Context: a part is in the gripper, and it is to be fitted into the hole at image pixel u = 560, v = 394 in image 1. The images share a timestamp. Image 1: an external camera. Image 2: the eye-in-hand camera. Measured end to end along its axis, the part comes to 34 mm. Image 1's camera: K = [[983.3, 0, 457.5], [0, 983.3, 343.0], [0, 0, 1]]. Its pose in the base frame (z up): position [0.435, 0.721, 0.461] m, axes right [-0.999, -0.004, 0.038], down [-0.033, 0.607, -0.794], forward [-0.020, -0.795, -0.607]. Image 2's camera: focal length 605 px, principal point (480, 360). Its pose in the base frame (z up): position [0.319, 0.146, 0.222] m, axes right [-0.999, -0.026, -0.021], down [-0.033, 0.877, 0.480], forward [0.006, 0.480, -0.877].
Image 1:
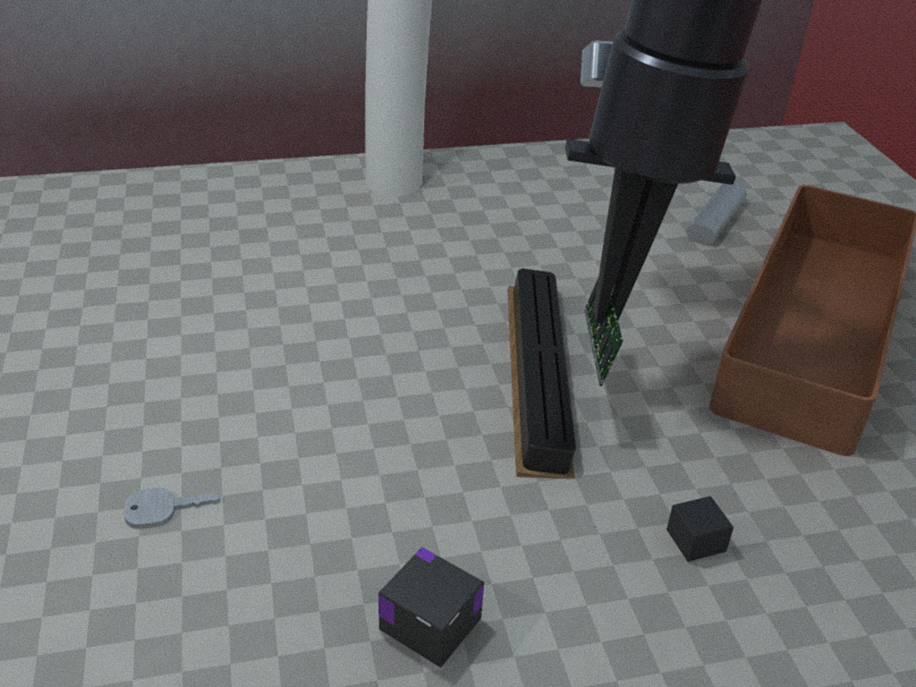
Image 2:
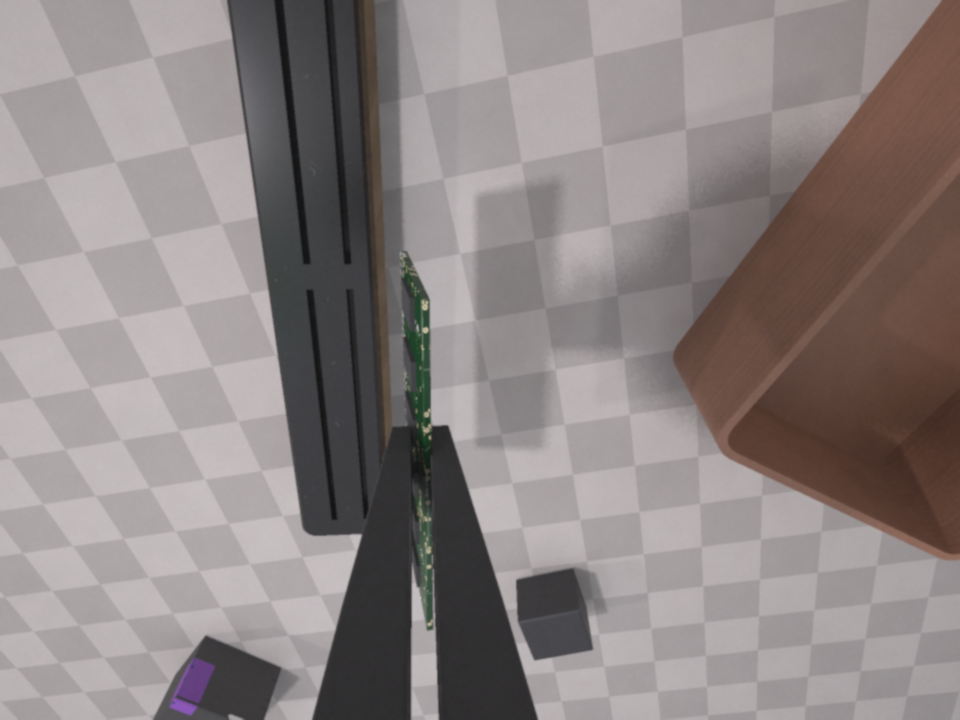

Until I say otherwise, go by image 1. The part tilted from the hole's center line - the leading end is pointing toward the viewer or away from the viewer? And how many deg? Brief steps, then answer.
Leading end at (592, 346)
30 mm back along its center line: (610, 307)
If it were straight, that would be at (603, 307)
The difference has a component of 2.5 px away from the viewer
At about 0.9 px/mm, that's 2.5 / 0.9 = 2.8 mm
Its back end leans asin(2.8 / 30) = 5° that way, so its leading end points toward the viewer
Answer: 5 degrees toward
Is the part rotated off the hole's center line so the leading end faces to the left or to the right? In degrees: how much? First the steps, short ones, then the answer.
Leading end at (592, 346)
30 mm back along its center line: (610, 307)
If it were straight, that would be at (603, 307)
The difference has a component of 5.9 px to the right
At about 1.66 px/mm, that's 5.9 / 1.66 = 3.6 mm
Its back end leans asin(3.6 / 30) = 7° that way, so its leading end points to the left
Answer: 7 degrees left
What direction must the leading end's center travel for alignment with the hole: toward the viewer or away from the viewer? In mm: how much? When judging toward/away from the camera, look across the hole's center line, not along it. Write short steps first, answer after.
Image 1: leading end at (592, 346), hole at (560, 394)
Image 2: leading end at (408, 410), hole at (359, 416)
Let g be the gap along the axis, d the offset away from image 1's camera, and s the offset to the right in image 1
s ≈ 10.4 mm
In image 1 it looks 34.8 mm out along the axis: 0.78 g + 0.62 d - 0.01 s = 34.8
In image 2 it looks -3.2 mm out along the axis: 0.56 g - 0.82 d + 0.07 s = -3.2
Solving: g = 26.5 mm, d = 22.9 mm
Answer: 22.9 mm toward
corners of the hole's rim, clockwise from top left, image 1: (554, 354), (557, 354), (567, 439), (563, 439)
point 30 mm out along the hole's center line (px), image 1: (571, 357)
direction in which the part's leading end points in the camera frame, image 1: [-0.29, 0.79, 0.54]
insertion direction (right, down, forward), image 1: [-0.15, 0.78, 0.60]
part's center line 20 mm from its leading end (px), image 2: (419, 452)
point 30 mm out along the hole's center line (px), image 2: (350, 479)
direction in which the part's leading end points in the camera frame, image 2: [-0.23, -0.42, 0.88]
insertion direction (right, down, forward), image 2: [-0.09, -0.48, 0.87]
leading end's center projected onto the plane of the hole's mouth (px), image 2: (408, 361)
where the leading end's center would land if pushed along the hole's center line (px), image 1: (582, 378)
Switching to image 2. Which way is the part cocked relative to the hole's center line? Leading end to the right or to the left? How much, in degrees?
7 degrees left
